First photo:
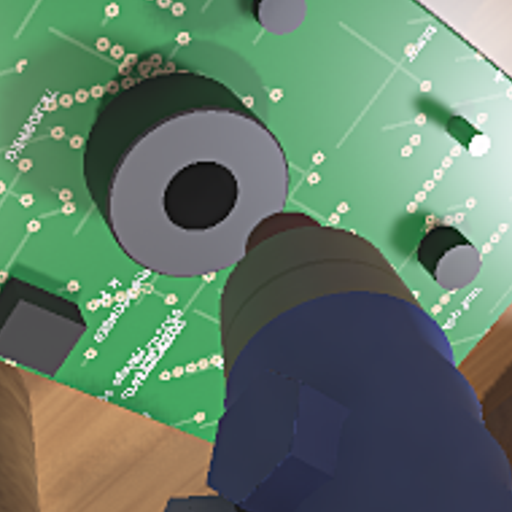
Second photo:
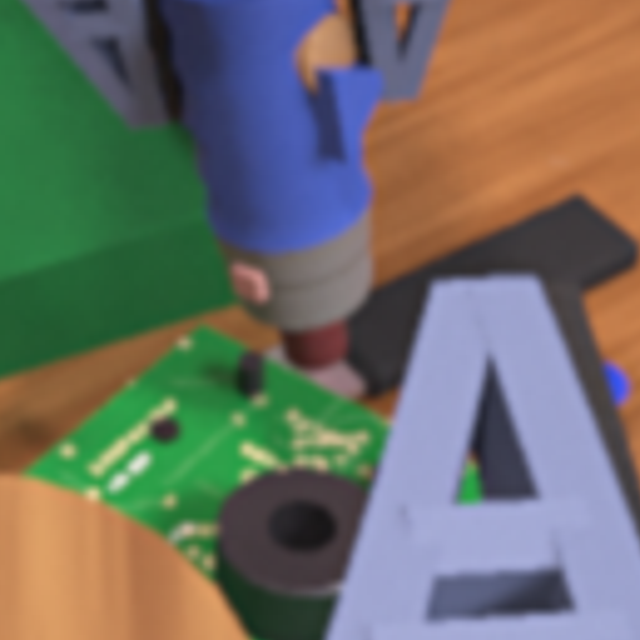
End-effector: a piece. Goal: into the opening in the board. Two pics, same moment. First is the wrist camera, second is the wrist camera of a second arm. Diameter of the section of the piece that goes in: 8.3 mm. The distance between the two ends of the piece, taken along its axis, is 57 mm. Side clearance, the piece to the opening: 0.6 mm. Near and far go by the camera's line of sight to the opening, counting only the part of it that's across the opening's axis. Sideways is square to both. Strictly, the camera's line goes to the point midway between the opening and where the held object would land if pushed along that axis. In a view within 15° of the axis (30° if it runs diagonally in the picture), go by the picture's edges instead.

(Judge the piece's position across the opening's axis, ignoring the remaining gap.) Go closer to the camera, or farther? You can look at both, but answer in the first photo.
Farther.
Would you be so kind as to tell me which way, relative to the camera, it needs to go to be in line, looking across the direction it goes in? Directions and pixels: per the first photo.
Away from the camera
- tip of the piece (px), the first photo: [285, 245]
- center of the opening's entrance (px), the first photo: [201, 196]
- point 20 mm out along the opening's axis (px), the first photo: [261, 280]
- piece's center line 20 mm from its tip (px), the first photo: [331, 364]
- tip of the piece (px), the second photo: [315, 350]
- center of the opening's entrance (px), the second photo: [302, 526]
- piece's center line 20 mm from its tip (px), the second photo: [293, 224]
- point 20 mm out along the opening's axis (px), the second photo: [311, 415]
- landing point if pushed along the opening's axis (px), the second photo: [305, 488]
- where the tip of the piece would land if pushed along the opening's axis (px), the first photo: [204, 144]
